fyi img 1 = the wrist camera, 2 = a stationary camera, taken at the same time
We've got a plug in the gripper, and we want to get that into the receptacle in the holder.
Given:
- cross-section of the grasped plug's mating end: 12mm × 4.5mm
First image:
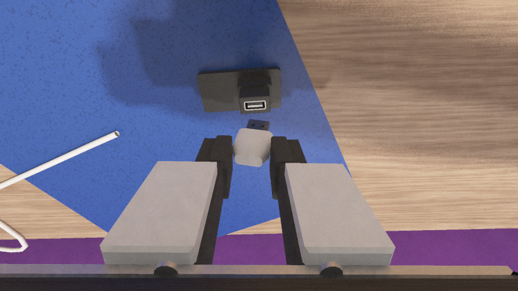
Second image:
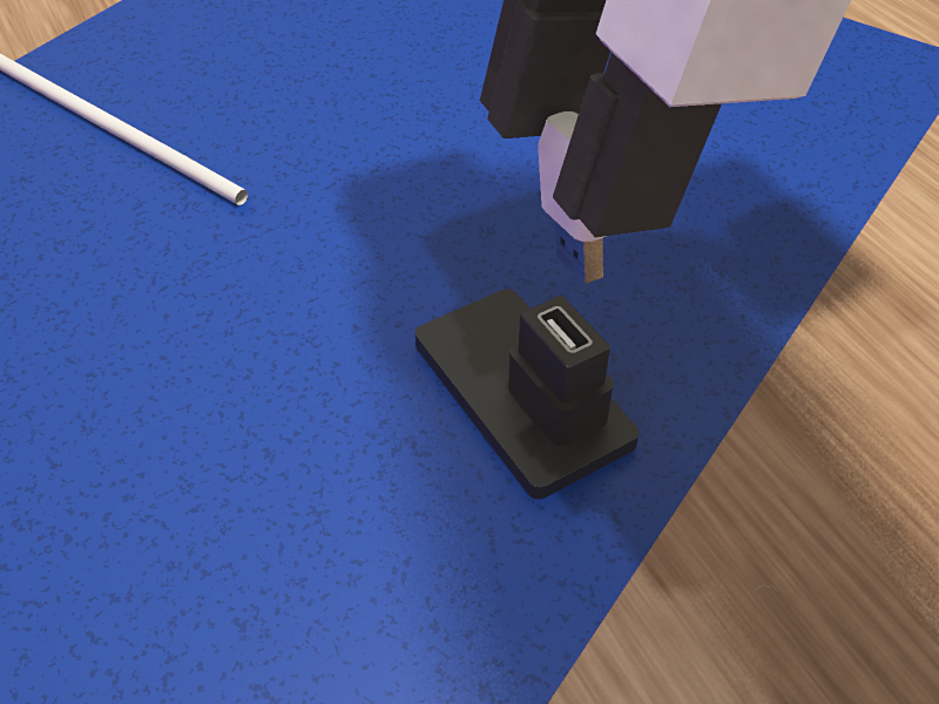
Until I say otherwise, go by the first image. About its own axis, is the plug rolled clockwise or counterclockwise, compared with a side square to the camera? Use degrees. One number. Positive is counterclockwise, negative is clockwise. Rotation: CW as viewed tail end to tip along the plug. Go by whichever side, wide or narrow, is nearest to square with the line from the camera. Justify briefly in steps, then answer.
Across its tip, its midline runs from (249, 121) to (269, 124)
Square to the camera, that would run from (249, 120) to (269, 126)
So it's rolled about 12° counterclockwise
So: 12
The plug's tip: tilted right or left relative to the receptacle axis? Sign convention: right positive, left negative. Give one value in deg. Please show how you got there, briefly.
Tip at (259, 123)
30 mm back along its center line: (249, 157)
If it were straight, that would be at (260, 157)
The difference has a component of 11.2 px left
At about 2.06 px/mm, that's 11.2 / 2.06 = 5.4 mm
Its tail end leans asin(5.4 / 30) = 10° that way, so its tip points right
So: 10
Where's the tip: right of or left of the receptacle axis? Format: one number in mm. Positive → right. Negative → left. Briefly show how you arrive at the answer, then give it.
Tip at (259, 123), receptacle at (255, 105)
Gap along the axis ≈ 21.1 mm
Pushed straight in, it lands at (258, 104)
Its miss has a component of 3.8 px right
Scale that way ≈ 1.57 px/mm
Offset = 3.8 / 1.57 = 2.4 mm
So: 2.4
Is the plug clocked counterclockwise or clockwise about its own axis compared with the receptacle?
Clockwise
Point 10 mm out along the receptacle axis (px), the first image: (255, 113)
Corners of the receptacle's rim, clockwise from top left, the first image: (244, 102), (264, 101), (265, 108), (245, 109)
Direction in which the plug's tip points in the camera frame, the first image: [0.17, -0.63, 0.76]
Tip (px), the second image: (579, 267)
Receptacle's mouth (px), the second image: (564, 329)
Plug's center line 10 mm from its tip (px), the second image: (578, 226)
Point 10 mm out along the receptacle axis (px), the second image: (567, 298)
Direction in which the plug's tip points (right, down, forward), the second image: [0.10, 0.77, 0.63]
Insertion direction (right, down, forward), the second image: [0.00, 0.66, 0.75]
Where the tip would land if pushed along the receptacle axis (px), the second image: (572, 335)
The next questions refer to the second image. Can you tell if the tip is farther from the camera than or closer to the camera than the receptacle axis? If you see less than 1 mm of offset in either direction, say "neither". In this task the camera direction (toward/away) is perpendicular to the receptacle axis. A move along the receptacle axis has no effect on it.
Closer
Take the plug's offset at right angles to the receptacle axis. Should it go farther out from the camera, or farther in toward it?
Farther out from the camera, 1.7 mm.
